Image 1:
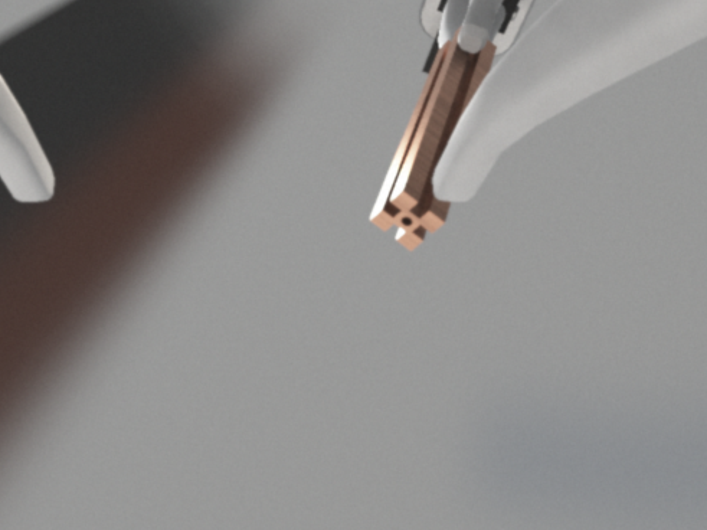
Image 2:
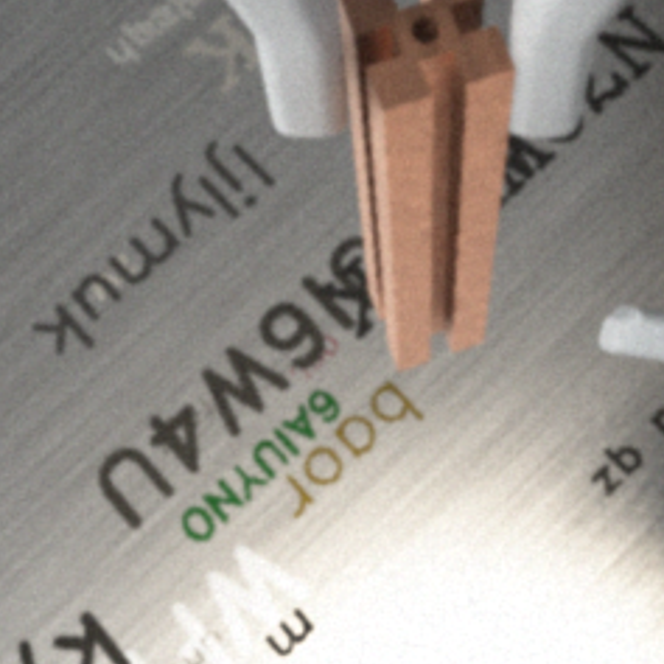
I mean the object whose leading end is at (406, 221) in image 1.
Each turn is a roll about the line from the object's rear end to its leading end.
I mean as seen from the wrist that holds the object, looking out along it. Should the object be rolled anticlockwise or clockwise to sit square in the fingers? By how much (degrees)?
clockwise, 20°

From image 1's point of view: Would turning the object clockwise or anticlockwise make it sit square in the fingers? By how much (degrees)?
anticlockwise, 20°

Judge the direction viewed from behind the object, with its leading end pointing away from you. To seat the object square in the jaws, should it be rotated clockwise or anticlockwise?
clockwise

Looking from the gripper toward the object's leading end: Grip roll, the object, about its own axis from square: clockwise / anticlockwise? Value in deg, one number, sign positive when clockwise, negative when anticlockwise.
-20
